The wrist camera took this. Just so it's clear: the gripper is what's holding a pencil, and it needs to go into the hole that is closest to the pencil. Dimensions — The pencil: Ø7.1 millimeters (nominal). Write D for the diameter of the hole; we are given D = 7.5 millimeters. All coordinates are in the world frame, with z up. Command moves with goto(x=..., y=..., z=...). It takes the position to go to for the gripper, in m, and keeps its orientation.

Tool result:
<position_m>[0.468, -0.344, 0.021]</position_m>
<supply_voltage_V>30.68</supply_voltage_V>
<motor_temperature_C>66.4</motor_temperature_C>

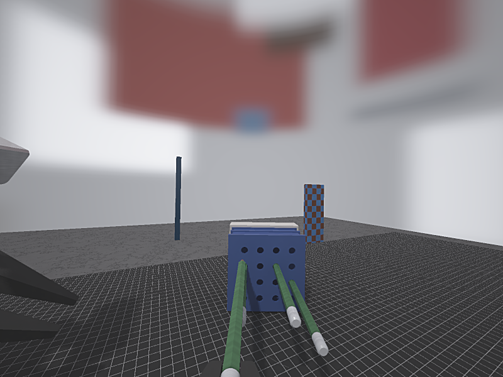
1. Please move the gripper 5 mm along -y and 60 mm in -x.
goto(x=0.408, y=-0.349, z=0.021)
